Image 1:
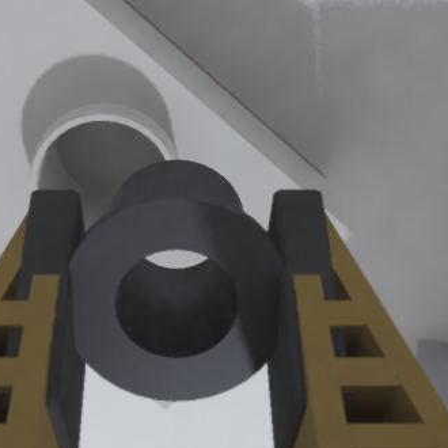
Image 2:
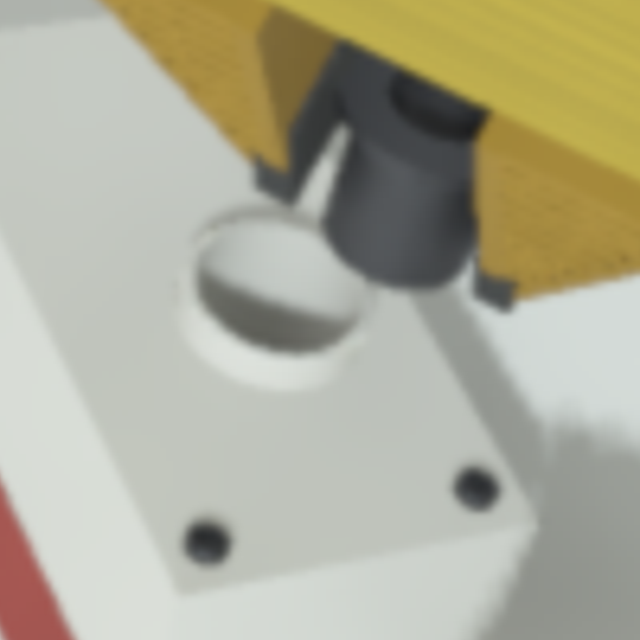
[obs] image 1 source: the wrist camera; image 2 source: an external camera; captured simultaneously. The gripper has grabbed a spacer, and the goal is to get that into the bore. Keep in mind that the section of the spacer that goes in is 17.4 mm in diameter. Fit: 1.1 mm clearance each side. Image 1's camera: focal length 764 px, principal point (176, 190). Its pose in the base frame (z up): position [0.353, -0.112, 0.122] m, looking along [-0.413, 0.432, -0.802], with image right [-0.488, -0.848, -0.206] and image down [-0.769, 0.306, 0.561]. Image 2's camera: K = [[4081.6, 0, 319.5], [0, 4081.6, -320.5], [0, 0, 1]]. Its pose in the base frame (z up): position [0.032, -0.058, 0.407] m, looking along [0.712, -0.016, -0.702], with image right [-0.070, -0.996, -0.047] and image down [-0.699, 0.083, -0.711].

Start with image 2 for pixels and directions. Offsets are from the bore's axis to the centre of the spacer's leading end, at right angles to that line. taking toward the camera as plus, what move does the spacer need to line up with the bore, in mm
-1 mm

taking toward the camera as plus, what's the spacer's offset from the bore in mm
+1 mm
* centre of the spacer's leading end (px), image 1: (176, 224)
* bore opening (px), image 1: (104, 185)
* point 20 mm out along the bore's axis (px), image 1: (89, 243)
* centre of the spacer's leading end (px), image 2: (396, 234)
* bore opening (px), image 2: (278, 288)
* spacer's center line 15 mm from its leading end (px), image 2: (431, 137)
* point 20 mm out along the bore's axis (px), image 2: (320, 164)
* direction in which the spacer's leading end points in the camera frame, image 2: [-0.24, 0.77, 0.59]
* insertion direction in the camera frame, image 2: [-0.24, 0.77, 0.59]
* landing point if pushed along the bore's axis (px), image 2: (363, 327)
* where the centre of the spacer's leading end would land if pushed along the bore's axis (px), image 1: (176, 182)
